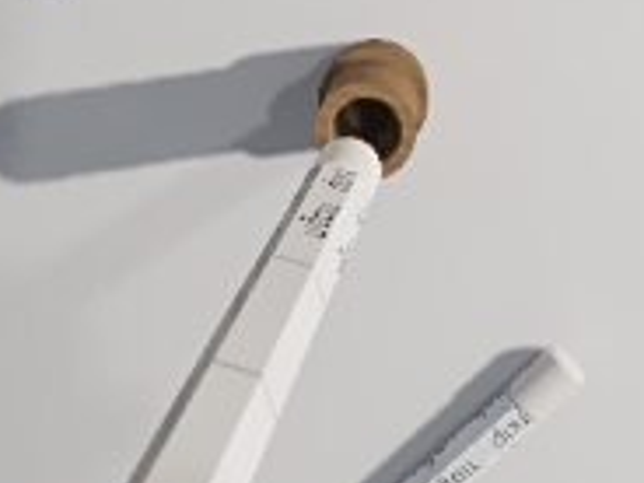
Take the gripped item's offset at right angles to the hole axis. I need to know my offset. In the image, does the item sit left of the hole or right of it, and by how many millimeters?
Left of it, 1.8 mm
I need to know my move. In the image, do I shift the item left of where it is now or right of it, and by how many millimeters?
Right of it, 1.8 mm
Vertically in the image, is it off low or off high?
Low
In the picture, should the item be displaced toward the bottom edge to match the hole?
No
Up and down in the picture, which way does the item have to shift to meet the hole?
Up
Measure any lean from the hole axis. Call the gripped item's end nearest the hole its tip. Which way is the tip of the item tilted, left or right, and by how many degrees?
Right, 5 degrees
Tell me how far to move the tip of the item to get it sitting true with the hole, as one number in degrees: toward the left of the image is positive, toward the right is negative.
5°
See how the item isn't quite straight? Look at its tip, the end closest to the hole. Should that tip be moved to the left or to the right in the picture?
Left
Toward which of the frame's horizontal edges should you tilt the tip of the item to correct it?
Toward the bottom edge
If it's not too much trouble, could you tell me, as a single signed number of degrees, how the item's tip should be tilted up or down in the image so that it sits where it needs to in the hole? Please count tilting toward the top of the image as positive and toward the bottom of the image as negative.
-6°
